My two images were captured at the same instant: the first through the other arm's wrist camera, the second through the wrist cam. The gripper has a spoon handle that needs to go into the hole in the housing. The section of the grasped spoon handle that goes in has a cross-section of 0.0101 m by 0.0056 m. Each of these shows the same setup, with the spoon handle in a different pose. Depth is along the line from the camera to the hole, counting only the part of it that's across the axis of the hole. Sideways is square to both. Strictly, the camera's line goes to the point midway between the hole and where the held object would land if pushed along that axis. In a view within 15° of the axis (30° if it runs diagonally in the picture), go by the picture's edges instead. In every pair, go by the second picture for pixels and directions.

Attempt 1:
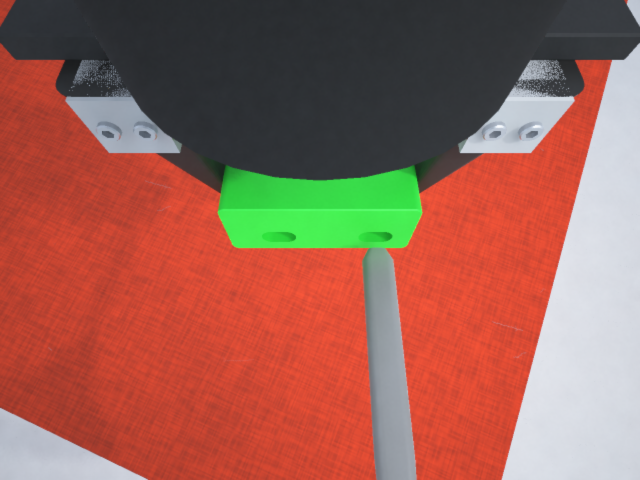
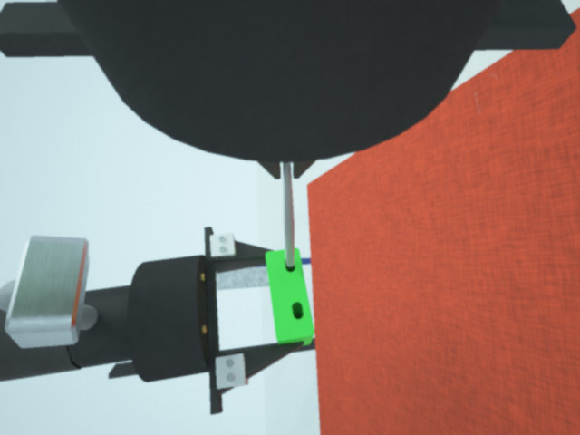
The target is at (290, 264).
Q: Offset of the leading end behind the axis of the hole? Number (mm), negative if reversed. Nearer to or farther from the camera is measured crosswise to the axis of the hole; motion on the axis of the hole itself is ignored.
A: 0.1
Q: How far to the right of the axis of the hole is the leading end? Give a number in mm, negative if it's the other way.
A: 0.0
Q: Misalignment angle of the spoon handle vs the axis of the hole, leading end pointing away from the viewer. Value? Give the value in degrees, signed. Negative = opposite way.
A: 0

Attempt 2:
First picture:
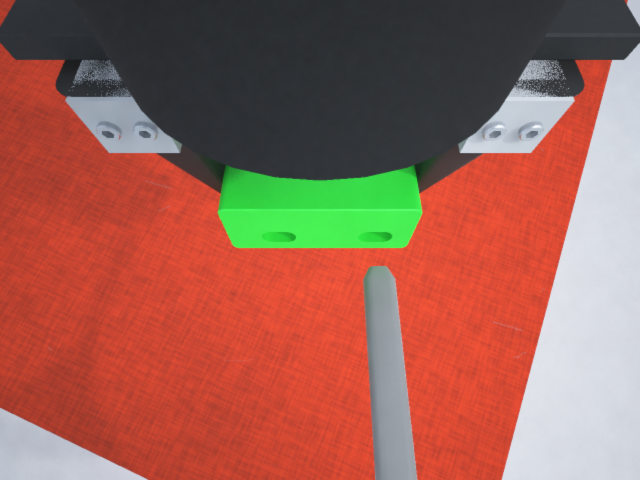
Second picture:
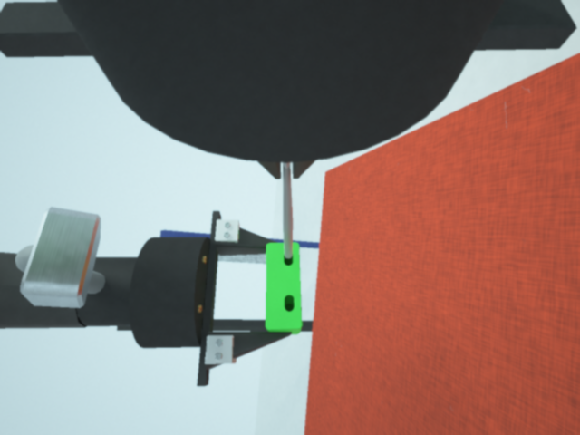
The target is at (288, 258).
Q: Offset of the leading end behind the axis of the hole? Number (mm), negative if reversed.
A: 0.0
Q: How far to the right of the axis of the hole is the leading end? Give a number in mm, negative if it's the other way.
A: 0.0
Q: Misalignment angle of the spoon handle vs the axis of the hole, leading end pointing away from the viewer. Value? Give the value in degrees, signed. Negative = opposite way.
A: 0

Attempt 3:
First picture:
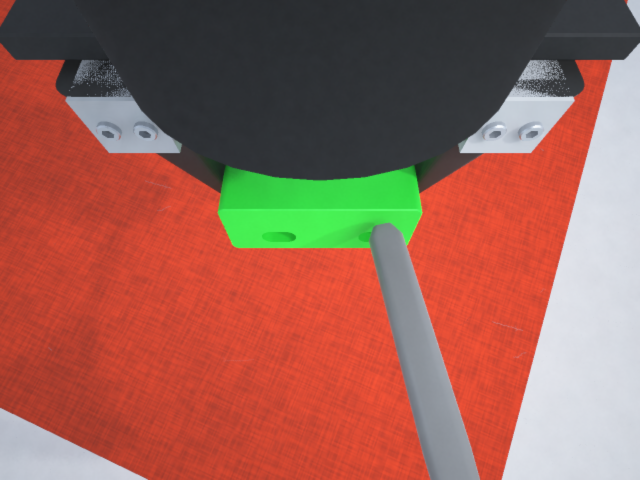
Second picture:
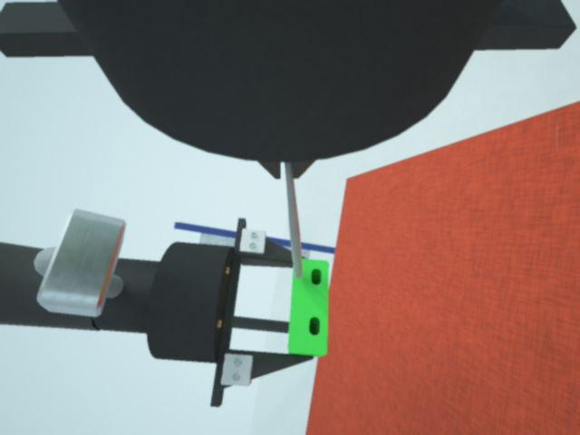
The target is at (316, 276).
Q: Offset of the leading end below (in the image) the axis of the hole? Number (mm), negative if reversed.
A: -1.0
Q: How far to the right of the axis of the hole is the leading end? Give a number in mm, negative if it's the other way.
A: -12.1
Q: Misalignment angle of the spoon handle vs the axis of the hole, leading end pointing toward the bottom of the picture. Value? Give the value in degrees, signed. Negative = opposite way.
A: 8

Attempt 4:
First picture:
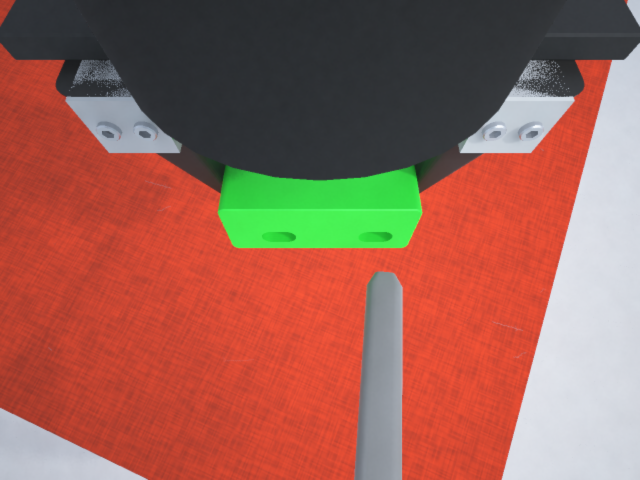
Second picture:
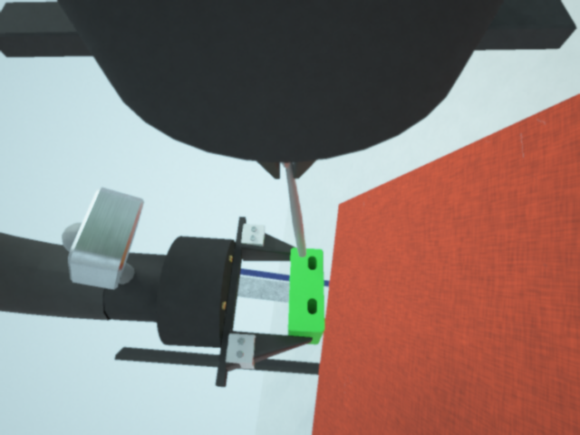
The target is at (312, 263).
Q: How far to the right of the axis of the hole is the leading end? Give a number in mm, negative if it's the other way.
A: -8.0
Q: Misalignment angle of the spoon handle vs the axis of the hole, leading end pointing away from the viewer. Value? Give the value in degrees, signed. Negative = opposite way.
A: 8

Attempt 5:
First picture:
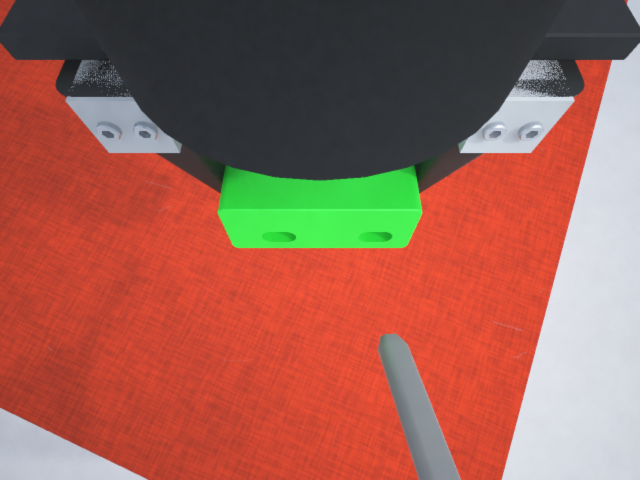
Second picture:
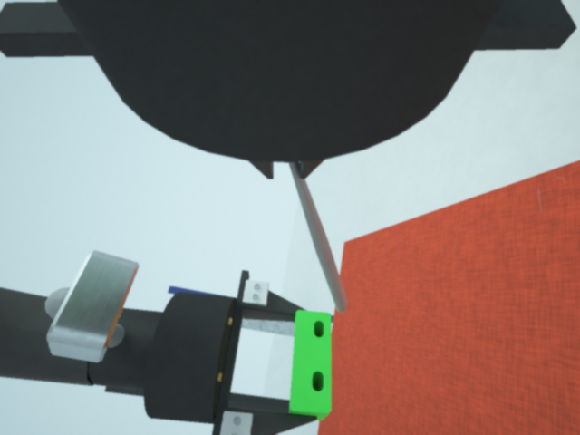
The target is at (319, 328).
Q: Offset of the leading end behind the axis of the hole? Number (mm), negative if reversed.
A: 7.3
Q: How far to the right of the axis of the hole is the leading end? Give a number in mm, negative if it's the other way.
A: 10.2
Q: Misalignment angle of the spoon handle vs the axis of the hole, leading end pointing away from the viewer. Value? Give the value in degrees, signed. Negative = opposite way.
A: -4

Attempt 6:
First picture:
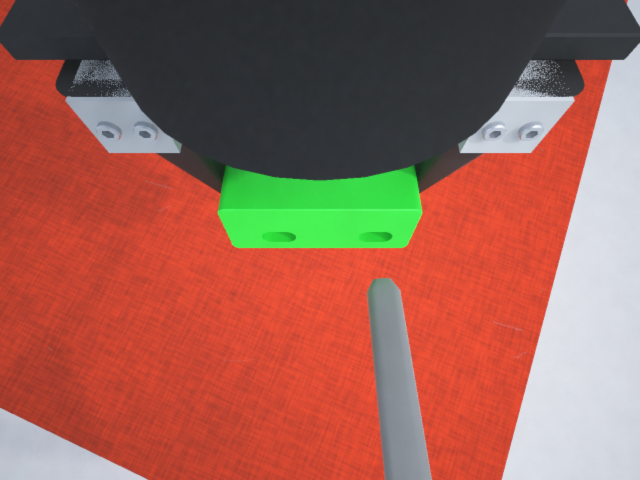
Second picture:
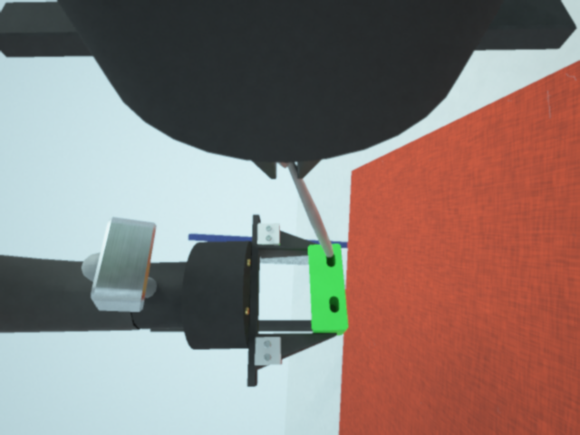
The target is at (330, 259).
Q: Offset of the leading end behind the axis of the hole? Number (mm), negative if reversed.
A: 0.3
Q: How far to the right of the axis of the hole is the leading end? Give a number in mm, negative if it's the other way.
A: -1.5
